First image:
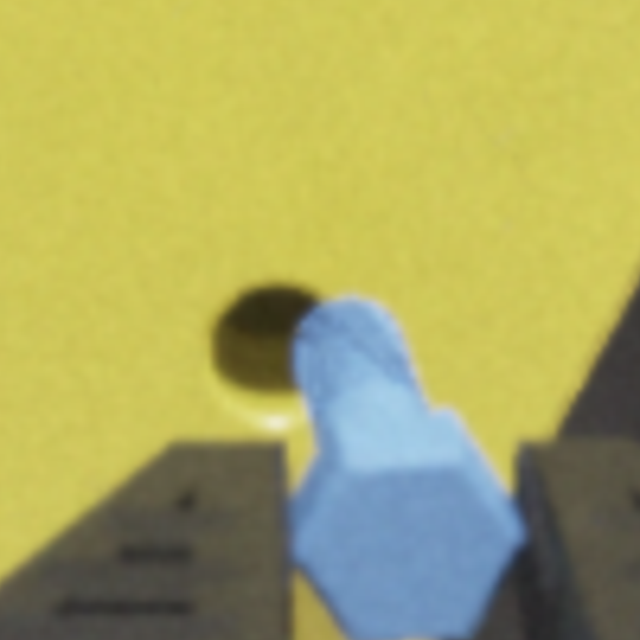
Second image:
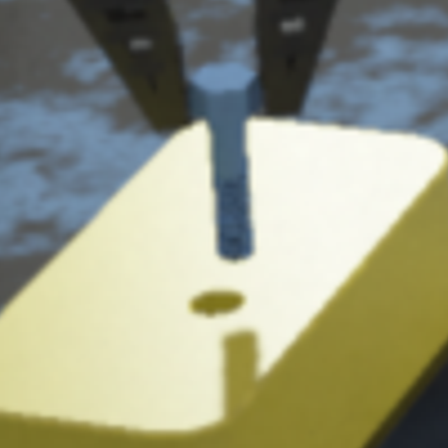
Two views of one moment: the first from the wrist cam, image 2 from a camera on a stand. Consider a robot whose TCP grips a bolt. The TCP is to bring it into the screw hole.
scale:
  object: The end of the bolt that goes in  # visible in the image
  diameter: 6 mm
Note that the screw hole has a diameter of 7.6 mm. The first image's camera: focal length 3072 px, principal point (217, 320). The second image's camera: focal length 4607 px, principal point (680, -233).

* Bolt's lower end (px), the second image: (236, 253)
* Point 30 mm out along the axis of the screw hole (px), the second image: (196, 116)
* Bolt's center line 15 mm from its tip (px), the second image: (229, 162)
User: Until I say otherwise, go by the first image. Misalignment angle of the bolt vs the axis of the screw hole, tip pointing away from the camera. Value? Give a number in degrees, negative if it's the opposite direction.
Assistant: -2
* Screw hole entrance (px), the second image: (216, 302)
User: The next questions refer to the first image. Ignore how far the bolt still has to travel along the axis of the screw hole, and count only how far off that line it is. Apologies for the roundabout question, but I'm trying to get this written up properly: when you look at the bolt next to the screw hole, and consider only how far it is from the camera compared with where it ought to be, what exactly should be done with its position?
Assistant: Move it farther from the camera
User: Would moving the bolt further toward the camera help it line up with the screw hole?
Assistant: No
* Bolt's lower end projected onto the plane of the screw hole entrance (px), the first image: (340, 316)
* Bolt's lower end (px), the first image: (348, 349)
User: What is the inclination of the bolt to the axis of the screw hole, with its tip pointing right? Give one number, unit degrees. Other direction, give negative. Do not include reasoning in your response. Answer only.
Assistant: -2
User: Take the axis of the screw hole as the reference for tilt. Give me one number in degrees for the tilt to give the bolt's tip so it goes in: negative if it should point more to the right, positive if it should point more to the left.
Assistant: -2°
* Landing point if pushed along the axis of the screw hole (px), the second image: (240, 293)
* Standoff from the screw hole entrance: 6.4 mm
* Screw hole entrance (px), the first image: (277, 353)
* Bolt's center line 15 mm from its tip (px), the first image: (377, 446)
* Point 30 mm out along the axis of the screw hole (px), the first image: (303, 536)
